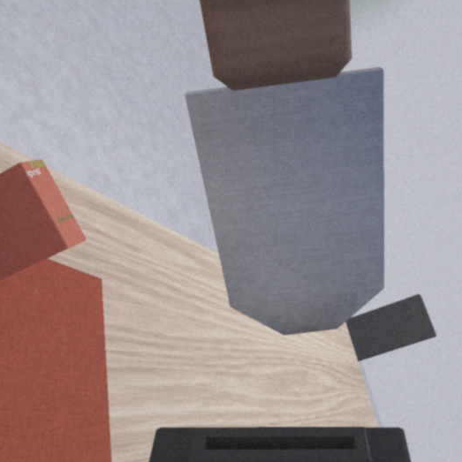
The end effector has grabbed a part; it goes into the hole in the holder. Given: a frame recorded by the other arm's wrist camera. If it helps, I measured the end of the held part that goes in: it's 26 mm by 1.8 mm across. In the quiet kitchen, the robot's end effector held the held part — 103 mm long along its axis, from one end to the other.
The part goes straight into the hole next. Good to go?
No. Swing the part's tail end 7° right, pivoting on its leading end. Twist it 3° clockwise, as seen from its tail end. Shift the part 0.5 cm left and 1.0 cm closer to the camera. Then push it straight in.
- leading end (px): (310, 330)
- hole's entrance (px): (279, 442)
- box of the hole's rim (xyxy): [203, 436, 356, 449]
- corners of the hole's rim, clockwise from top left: (205, 436), (354, 436), (356, 449), (203, 449)
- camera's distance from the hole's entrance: 9.1 cm
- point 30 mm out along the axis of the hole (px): (279, 309)
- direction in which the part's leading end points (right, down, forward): [0.11, 0.86, 0.50]

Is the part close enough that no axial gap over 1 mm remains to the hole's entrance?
no
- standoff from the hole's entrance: 1.7 cm
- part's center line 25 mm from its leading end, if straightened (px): (315, 203)
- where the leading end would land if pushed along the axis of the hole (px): (307, 399)
